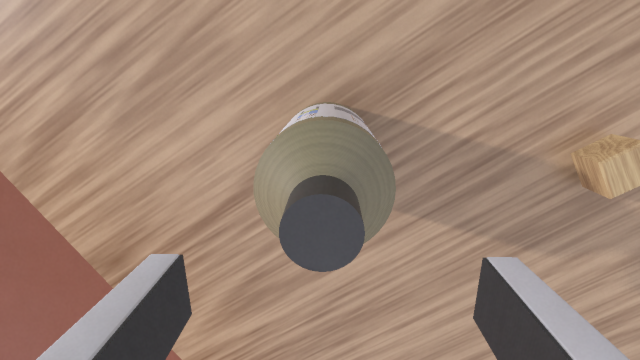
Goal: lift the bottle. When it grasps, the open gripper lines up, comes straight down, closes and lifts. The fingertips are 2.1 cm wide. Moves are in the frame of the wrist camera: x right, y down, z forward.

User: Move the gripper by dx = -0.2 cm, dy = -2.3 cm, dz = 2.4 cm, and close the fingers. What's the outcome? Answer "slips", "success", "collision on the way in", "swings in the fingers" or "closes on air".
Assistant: success

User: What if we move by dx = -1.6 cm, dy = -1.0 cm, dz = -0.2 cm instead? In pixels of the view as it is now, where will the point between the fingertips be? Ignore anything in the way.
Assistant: [278, 255]

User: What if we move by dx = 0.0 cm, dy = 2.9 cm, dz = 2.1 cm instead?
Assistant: [328, 348]
